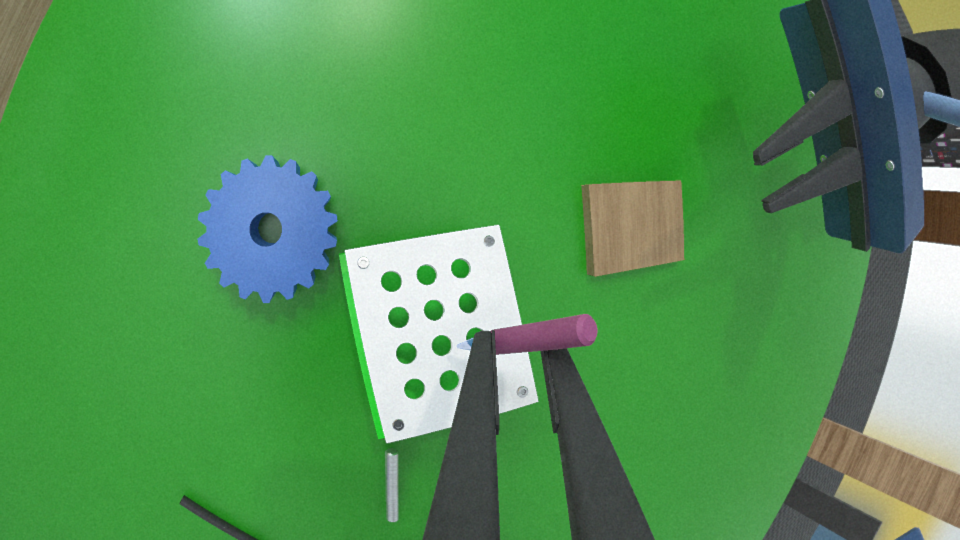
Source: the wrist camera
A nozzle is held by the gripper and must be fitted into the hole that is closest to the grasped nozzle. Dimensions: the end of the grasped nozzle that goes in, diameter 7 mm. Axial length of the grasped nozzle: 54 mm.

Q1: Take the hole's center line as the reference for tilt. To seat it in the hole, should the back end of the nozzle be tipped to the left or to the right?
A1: left
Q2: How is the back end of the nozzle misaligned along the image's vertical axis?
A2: Tilted up
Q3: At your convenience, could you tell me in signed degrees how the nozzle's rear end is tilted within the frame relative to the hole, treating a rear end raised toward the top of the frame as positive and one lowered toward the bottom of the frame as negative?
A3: +4°
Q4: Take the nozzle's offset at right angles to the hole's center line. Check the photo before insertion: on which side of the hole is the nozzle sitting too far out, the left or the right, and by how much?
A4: The right, 3 mm
